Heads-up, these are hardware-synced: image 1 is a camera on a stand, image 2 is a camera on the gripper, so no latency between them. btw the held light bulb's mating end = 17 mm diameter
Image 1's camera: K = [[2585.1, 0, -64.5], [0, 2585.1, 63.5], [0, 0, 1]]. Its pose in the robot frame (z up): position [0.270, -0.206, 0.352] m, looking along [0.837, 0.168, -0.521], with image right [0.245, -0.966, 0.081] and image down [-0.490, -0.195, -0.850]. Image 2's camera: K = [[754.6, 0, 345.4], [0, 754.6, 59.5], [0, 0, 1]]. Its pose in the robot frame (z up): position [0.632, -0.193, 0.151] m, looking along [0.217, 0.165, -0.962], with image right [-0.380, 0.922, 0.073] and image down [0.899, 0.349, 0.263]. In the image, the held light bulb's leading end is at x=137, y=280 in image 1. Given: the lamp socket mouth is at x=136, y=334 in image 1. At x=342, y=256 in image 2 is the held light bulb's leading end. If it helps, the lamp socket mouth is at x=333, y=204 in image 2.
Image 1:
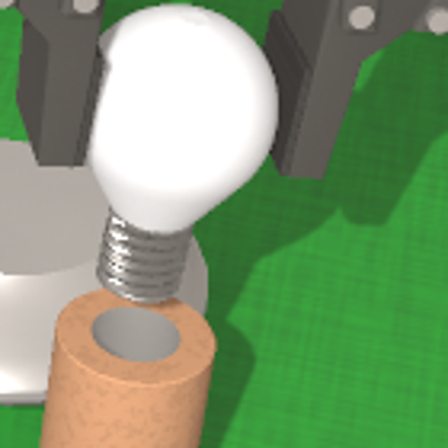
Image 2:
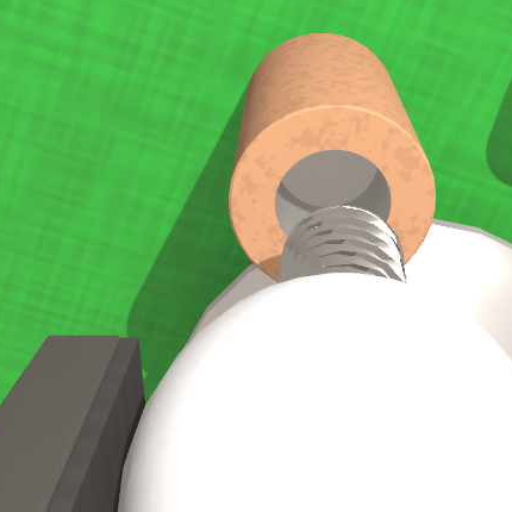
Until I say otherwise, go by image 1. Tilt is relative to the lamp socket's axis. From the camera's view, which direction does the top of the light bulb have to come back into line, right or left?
Left
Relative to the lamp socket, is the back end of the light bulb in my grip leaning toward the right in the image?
Yes
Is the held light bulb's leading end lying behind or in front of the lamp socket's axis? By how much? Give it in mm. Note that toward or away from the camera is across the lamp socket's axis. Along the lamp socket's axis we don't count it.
2.2 mm behind
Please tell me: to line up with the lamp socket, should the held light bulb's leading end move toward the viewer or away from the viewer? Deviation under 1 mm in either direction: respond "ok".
Toward
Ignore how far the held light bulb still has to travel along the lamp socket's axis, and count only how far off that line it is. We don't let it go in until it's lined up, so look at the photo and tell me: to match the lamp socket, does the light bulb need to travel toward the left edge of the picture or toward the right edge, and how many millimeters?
Toward the right edge, 1.3 mm
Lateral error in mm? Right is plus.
-1.3 mm
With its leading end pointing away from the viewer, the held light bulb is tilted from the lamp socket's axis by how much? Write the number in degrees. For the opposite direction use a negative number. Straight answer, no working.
-3
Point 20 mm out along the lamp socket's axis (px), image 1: x=148, y=251
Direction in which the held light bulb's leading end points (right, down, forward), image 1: [-0.14, 0.87, 0.48]
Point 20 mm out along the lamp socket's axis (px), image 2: x=342, y=274
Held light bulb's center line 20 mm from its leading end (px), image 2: x=342, y=352
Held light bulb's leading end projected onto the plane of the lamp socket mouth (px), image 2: x=337, y=218
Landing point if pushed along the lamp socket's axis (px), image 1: x=130, y=326
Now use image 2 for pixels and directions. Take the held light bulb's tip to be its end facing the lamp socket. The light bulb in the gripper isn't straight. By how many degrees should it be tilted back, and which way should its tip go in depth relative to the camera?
2°, tip away from the camera
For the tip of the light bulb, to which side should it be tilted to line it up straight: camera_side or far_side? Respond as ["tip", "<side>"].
["tip", "far_side"]
